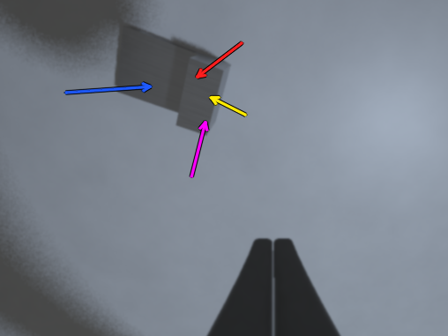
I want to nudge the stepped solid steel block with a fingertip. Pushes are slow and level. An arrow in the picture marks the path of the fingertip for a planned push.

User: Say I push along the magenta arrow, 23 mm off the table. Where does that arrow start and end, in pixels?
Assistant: From (191, 176) to (205, 122)

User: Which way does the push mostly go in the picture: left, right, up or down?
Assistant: up

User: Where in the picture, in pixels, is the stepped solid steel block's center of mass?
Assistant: (185, 85)

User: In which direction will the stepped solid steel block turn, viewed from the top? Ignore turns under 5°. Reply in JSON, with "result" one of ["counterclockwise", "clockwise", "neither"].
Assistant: {"result": "counterclockwise"}
